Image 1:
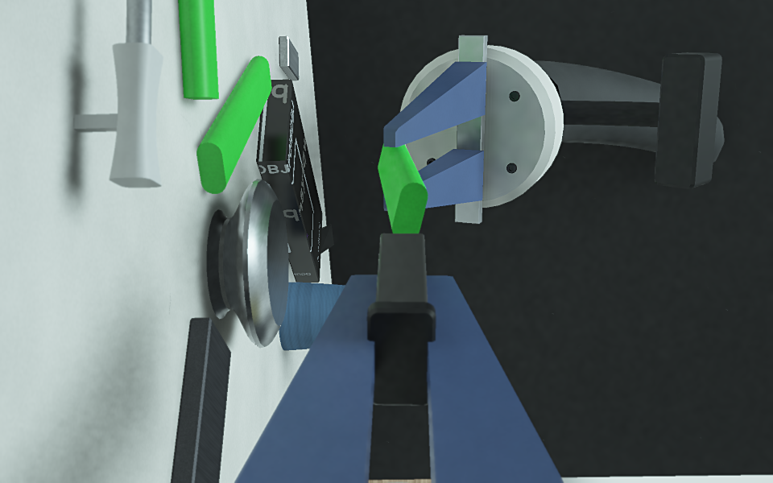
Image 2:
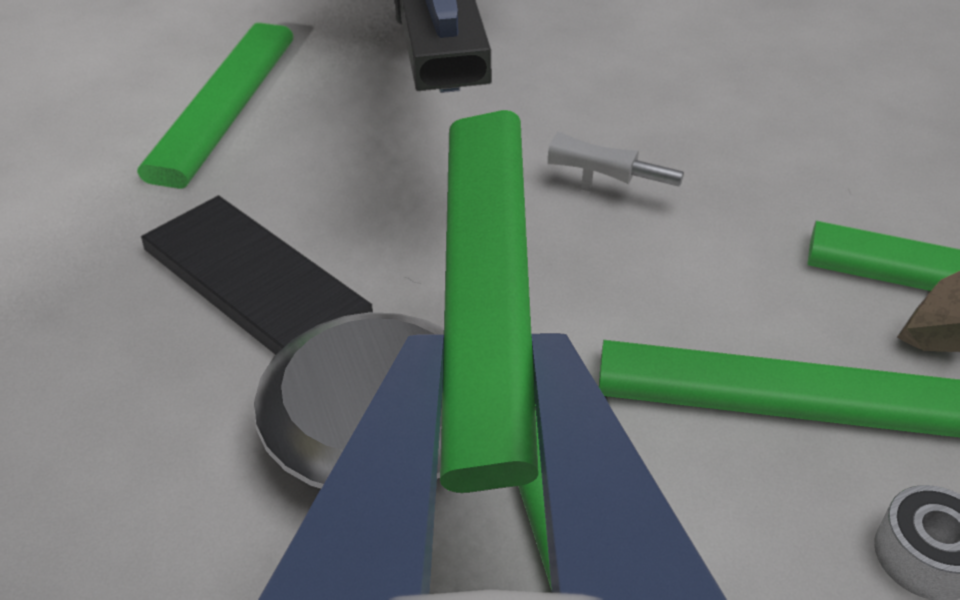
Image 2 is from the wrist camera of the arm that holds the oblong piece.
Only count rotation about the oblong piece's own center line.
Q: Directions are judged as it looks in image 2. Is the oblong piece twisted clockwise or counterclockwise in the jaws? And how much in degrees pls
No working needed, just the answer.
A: counterclockwise, 13.6°
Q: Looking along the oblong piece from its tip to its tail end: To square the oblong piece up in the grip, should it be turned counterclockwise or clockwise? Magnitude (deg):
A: counterclockwise, 13.6°
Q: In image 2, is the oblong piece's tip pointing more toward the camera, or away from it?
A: away
